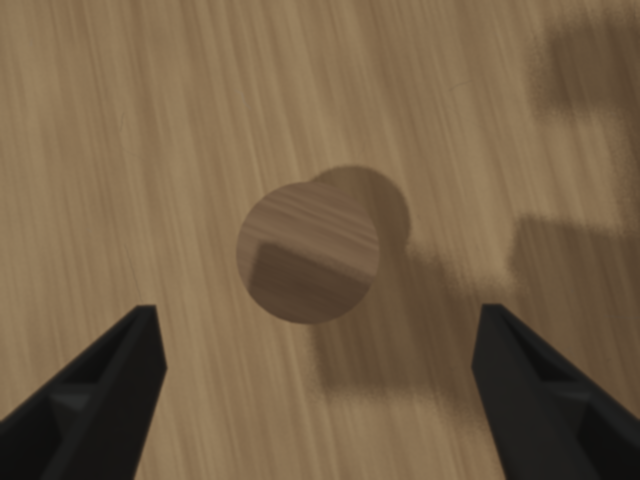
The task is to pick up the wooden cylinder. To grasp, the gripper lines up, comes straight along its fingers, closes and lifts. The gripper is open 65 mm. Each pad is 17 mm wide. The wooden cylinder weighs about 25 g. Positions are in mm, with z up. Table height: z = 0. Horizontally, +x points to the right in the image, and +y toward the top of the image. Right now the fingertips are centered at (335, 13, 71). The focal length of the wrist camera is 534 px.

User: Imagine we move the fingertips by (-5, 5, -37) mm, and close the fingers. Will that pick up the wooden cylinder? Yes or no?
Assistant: No

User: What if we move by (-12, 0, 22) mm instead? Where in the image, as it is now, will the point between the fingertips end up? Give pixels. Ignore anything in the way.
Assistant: (248, 347)

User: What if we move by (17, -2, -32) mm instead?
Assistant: (383, 334)

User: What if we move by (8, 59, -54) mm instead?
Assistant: (344, 136)

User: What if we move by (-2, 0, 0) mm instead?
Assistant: (309, 337)

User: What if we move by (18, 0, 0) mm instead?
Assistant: (405, 337)

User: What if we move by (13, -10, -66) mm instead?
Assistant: (358, 351)

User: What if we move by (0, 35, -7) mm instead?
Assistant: (319, 177)
